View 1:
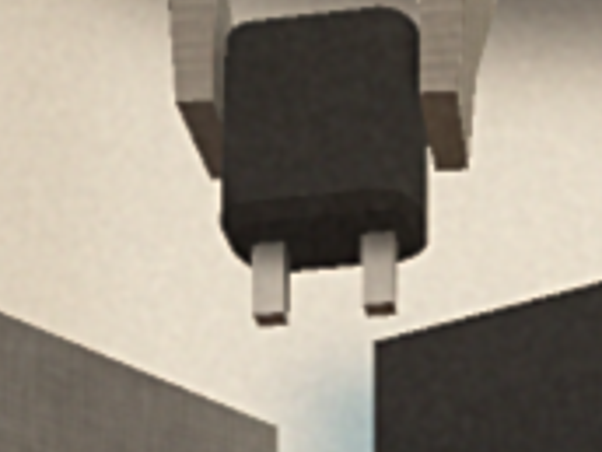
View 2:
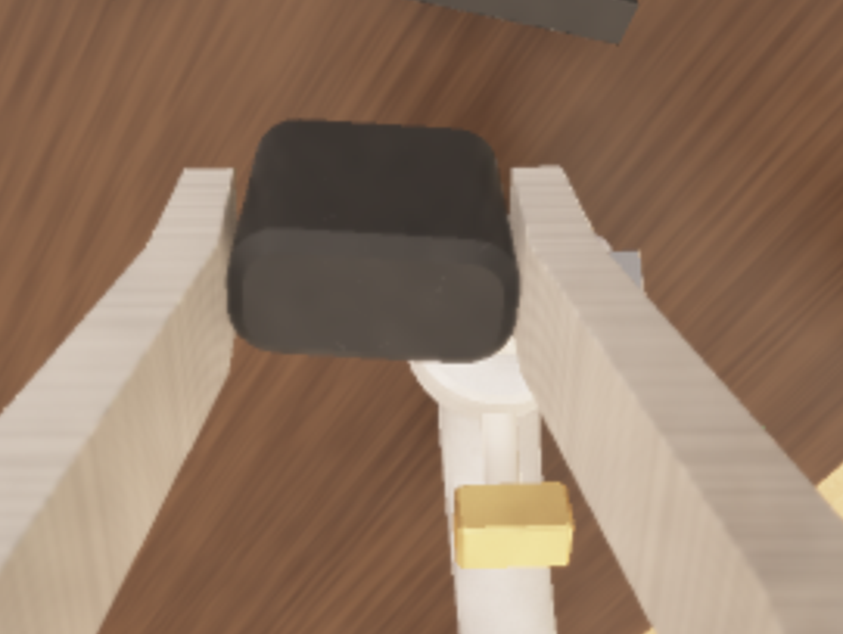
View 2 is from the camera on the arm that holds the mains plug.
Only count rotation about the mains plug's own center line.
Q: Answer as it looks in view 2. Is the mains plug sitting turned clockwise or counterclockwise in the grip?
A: Clockwise
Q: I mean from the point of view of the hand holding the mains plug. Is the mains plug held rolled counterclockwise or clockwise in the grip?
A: Clockwise
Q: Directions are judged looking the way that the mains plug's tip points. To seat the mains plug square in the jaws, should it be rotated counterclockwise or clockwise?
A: Counterclockwise
